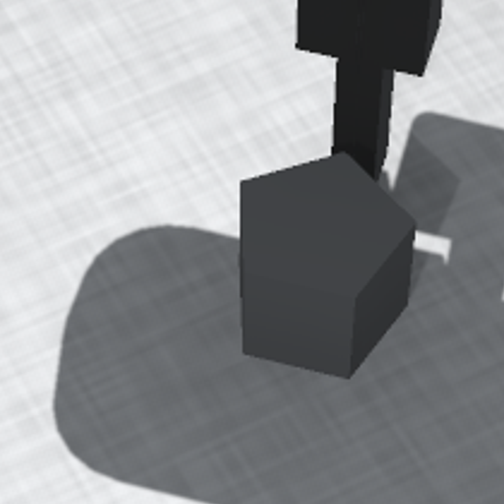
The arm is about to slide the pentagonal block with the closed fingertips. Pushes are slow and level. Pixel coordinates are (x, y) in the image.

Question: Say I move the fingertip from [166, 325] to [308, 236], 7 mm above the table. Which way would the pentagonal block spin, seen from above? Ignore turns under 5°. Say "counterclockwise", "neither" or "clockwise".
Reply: clockwise
